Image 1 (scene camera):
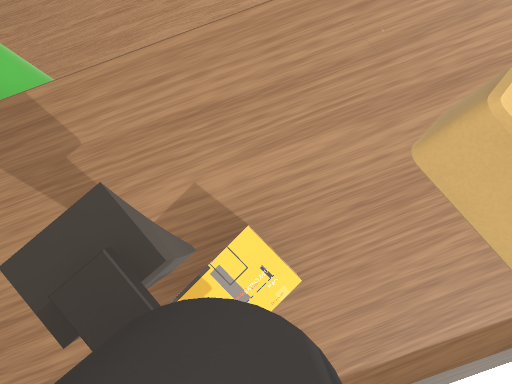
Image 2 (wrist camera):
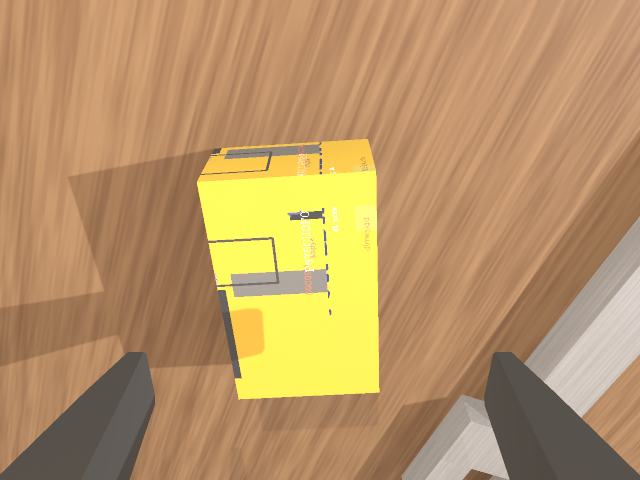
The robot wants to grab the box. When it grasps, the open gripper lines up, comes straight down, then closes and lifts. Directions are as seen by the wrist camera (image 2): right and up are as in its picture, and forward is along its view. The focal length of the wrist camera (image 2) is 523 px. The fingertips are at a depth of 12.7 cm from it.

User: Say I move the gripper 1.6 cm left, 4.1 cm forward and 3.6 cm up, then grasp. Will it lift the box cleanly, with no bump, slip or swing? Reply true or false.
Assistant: true

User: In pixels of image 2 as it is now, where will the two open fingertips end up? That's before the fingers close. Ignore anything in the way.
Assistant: [143, 230] and [398, 230]

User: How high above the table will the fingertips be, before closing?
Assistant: 0.8 cm
